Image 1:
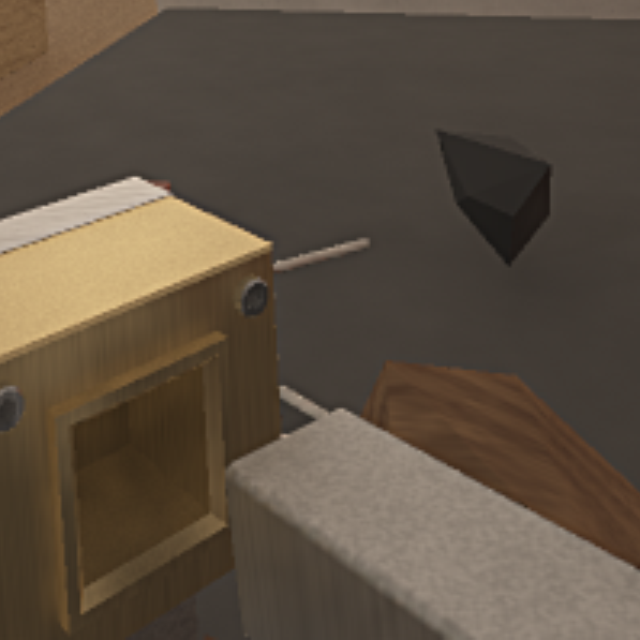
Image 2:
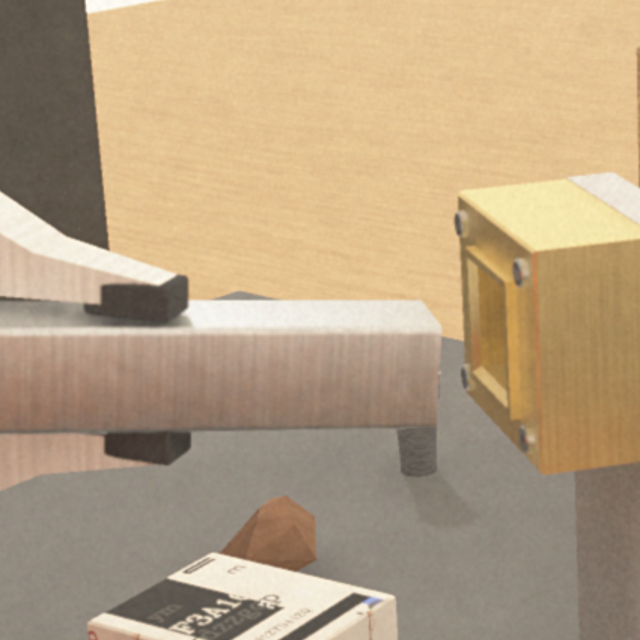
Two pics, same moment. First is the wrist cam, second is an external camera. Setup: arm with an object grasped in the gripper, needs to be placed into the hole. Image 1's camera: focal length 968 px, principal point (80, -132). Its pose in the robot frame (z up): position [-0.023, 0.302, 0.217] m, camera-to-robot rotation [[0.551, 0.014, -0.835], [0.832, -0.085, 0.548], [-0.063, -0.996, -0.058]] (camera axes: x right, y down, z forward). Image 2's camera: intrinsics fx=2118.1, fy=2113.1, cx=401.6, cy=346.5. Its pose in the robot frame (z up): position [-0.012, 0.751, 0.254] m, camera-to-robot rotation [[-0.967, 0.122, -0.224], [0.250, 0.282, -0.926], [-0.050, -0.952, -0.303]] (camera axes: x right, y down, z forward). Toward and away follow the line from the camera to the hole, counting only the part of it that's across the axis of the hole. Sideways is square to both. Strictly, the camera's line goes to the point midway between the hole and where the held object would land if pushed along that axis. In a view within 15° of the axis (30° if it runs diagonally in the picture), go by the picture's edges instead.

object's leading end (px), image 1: (297, 517)
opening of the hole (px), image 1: (152, 478)
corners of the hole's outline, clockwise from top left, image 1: (80, 433), (209, 370), (218, 519), (90, 596)
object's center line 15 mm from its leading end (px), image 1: (393, 586)
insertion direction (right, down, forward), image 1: [-0.55, -0.01, 0.83]
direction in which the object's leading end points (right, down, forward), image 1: [-0.50, 0.09, 0.86]
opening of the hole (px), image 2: (487, 331)
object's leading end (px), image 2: (427, 363)
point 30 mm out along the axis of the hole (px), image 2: (337, 350)
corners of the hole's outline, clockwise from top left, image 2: (469, 267), (500, 294), (504, 398), (474, 366)
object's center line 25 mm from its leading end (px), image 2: (296, 364)
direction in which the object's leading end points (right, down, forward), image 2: [0.98, -0.01, 0.20]
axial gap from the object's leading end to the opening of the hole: 1.50 cm
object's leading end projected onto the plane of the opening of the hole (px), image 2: (503, 353)
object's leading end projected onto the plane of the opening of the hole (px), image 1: (215, 453)
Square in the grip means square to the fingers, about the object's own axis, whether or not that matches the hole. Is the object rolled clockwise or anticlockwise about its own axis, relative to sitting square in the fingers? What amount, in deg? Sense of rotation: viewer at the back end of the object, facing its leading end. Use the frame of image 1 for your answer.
0°
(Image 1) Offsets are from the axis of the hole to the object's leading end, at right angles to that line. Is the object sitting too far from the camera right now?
Yes
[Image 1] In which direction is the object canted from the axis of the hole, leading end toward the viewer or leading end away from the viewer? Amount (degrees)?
away, 7°
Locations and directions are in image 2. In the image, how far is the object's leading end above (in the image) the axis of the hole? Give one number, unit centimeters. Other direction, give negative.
-0.46
